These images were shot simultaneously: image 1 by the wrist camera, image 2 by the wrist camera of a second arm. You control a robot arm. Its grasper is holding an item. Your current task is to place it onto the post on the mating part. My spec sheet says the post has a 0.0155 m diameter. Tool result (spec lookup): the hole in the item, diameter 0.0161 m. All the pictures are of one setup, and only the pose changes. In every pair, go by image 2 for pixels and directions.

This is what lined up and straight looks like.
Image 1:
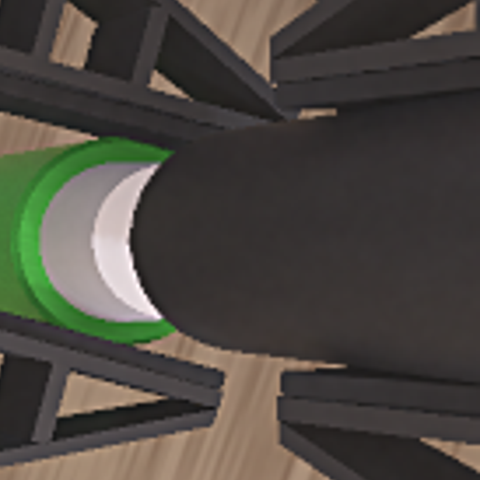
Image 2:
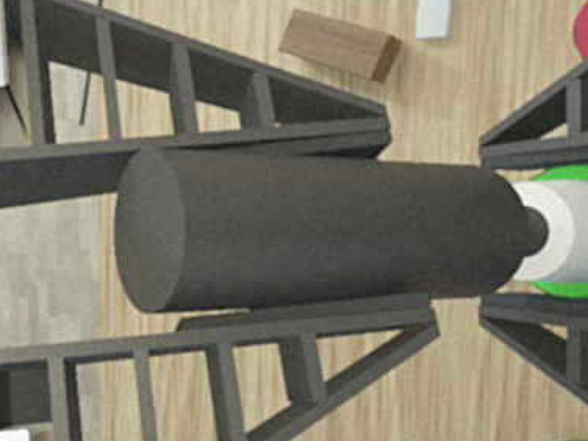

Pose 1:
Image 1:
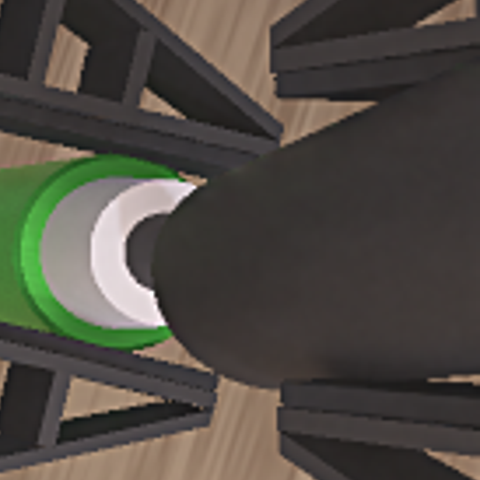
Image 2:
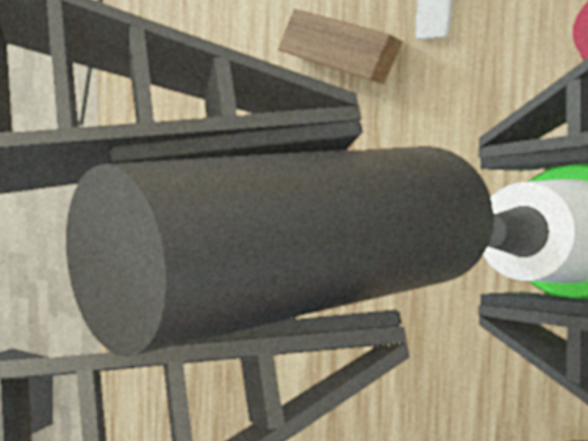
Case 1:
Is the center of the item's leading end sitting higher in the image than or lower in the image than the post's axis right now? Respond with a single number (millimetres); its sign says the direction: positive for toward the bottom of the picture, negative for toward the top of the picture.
-2
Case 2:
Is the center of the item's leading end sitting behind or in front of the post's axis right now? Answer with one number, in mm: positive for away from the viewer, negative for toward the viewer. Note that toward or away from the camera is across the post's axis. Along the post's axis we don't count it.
0
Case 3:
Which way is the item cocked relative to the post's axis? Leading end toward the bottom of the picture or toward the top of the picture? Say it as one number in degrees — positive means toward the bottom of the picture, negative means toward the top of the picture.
-6

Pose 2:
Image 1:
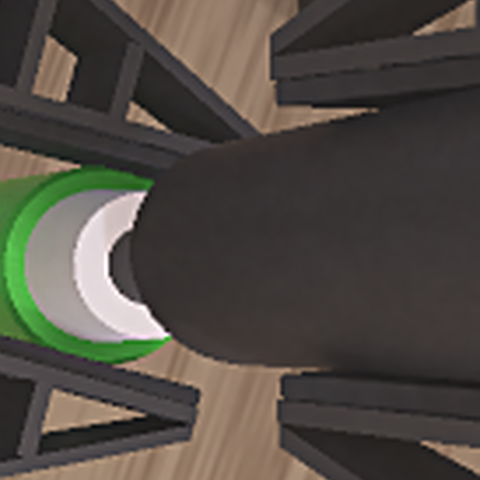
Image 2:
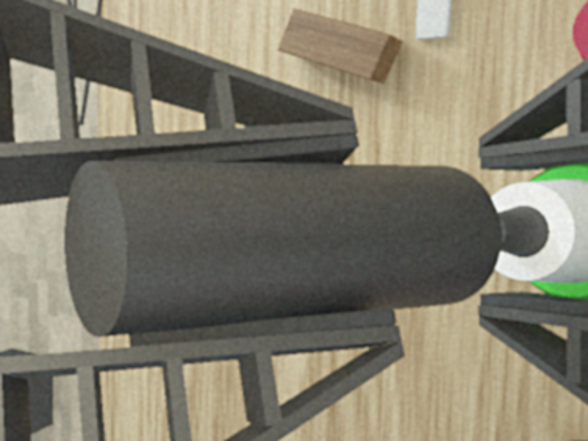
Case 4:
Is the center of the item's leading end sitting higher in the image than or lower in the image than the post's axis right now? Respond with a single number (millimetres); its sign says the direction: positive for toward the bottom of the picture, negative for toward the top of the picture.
0
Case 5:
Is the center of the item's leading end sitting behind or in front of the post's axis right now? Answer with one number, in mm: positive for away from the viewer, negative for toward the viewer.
-2
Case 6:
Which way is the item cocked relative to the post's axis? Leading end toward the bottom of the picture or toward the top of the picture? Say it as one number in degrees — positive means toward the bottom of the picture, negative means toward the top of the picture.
-2

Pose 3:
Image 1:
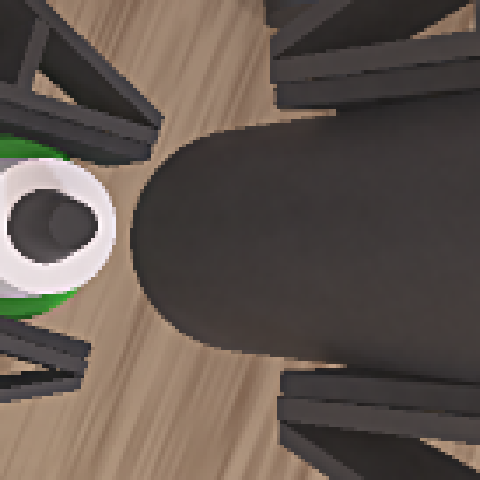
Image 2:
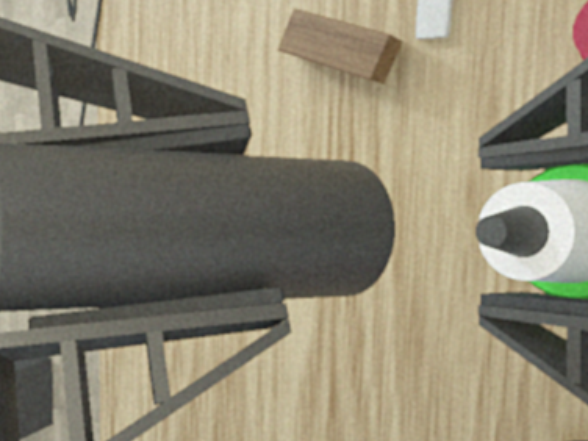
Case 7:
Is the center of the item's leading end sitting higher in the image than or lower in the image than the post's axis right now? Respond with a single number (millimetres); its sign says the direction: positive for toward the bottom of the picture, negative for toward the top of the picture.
0
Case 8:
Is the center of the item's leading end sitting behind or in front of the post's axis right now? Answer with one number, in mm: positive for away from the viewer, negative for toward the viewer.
4
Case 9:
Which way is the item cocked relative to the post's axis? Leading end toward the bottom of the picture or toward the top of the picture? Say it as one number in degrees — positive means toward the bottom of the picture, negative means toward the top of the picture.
0
